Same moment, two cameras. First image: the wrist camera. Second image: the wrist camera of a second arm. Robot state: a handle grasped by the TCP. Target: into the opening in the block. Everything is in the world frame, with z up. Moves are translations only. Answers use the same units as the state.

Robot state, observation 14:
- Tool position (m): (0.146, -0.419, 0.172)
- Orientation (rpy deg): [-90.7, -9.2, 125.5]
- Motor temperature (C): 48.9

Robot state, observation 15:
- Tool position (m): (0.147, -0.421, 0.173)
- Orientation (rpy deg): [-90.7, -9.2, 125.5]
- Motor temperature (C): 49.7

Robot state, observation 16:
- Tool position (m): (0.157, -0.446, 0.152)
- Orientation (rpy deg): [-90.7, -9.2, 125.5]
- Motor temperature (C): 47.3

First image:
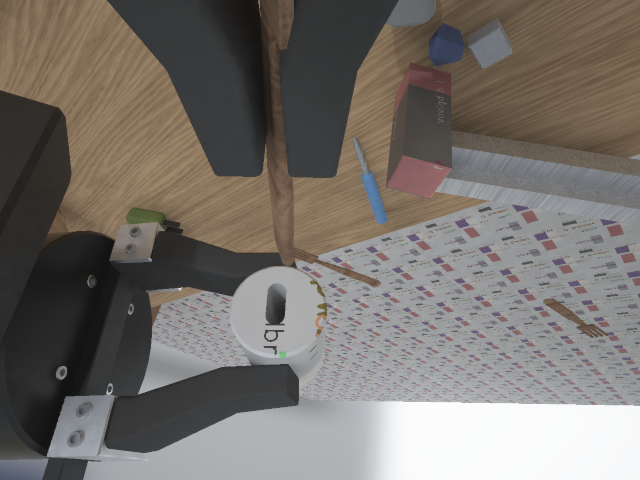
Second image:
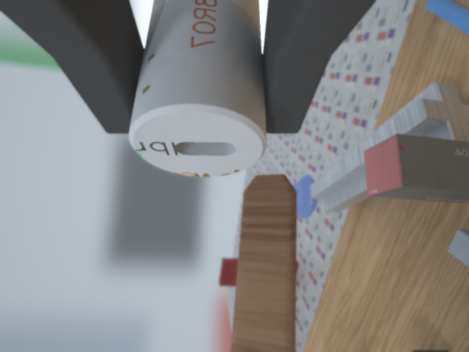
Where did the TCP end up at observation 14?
(0.146, -0.419, 0.172)
